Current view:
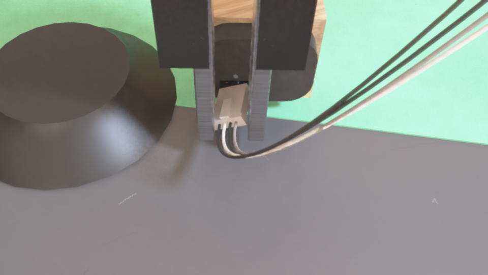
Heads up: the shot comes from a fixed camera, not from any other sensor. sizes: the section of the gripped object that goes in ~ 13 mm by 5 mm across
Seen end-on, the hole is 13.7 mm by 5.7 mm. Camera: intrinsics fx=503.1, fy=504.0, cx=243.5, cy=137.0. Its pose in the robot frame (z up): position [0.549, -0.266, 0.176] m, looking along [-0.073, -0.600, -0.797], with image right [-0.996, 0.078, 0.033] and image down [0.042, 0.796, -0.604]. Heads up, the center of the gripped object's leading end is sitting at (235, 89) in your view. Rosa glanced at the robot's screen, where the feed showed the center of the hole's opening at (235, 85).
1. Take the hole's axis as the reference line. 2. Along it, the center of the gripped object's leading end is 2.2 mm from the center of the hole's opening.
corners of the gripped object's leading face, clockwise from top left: (219, 88), (246, 82), (251, 90), (224, 95)
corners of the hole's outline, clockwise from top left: (219, 80), (251, 80), (251, 90), (219, 89)
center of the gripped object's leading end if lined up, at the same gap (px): (235, 88)
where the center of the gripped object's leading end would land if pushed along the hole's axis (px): (235, 85)
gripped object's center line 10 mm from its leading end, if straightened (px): (235, 107)

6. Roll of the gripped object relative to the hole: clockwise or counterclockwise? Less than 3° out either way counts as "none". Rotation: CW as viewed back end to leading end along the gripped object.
counterclockwise

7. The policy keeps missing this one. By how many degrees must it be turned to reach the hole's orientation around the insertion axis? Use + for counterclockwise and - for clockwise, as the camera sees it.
-26.6°

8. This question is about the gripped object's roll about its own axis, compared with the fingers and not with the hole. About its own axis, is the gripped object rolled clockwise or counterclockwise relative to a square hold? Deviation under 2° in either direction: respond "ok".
counterclockwise

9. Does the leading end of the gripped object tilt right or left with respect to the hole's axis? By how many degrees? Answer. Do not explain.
9.4° right

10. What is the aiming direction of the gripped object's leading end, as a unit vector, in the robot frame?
[-0.23, -0.97, 0.01]

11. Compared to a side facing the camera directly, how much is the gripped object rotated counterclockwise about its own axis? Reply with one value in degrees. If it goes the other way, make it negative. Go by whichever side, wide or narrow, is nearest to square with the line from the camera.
34.1

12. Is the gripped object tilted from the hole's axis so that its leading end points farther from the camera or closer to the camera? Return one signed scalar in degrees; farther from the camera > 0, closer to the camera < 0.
-0.2

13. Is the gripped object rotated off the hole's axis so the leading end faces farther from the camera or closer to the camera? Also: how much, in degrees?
0.2° closer
